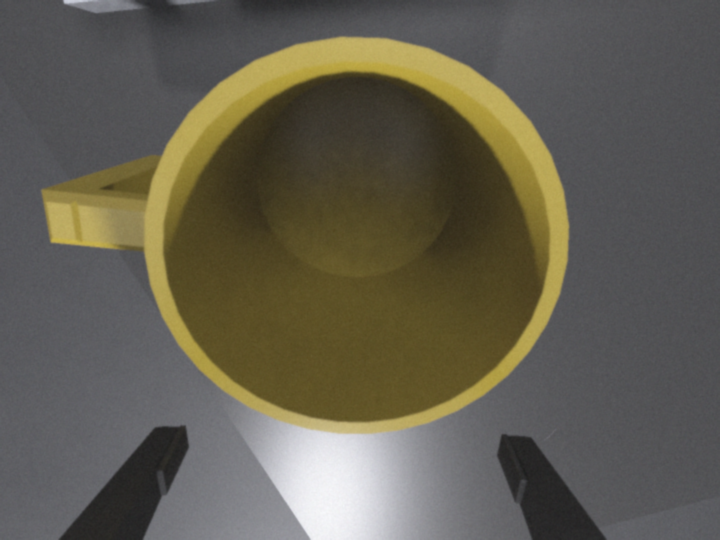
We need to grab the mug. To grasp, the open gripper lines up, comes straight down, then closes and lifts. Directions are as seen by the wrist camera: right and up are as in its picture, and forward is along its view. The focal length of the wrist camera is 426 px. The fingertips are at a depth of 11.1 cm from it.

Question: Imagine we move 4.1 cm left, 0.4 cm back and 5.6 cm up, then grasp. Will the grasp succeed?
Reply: Yes.
